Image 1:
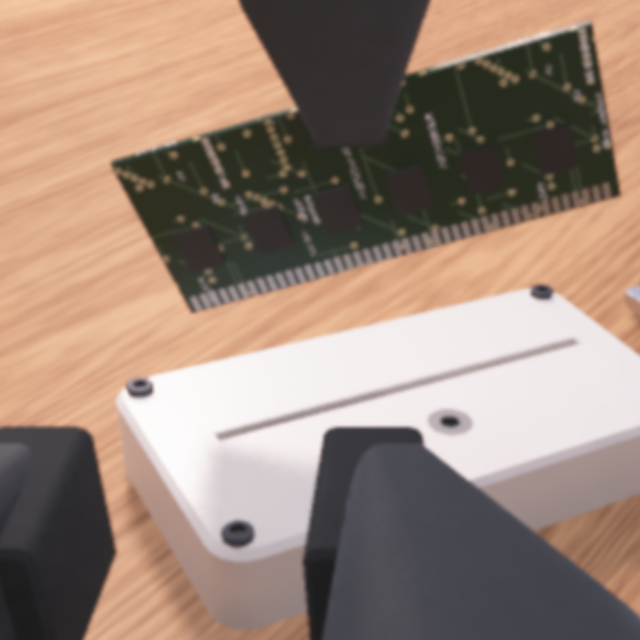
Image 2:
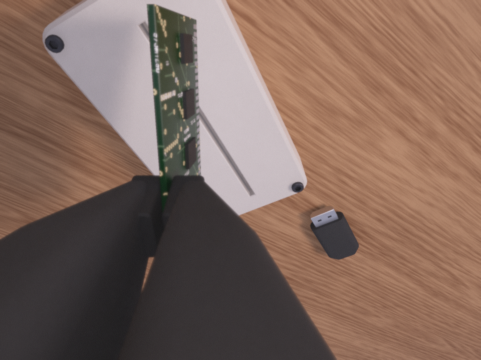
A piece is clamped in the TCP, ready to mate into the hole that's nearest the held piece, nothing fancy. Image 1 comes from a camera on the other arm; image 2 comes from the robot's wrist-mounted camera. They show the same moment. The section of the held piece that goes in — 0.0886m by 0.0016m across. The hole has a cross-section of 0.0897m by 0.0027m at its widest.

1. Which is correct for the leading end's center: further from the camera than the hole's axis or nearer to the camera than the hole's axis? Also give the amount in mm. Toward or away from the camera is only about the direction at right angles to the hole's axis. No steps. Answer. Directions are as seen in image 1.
nearer, 2.3 mm
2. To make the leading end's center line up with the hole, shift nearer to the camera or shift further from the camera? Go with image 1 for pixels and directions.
further
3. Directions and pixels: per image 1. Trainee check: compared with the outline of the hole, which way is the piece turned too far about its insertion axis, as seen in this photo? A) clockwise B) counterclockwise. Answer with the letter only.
A
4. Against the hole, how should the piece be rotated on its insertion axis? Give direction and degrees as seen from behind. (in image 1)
Anticlockwise 26°
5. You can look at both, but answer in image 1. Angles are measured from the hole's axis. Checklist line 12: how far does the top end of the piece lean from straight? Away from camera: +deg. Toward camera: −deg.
-11°
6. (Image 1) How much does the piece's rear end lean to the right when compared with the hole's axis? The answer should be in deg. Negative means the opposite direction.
-18
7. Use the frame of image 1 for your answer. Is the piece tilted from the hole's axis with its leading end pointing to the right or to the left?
right
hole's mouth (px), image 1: (412,384)
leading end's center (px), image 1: (401,254)
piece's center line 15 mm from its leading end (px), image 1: (379,192)
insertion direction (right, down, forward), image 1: [-0.07, 0.81, 0.59]
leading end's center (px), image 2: (198,164)
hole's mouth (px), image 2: (207,125)
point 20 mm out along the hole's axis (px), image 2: (205,153)
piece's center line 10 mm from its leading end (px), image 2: (191,174)
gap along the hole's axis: 31.9 mm
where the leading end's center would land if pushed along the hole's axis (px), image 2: (201,117)
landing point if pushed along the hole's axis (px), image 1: (394,389)
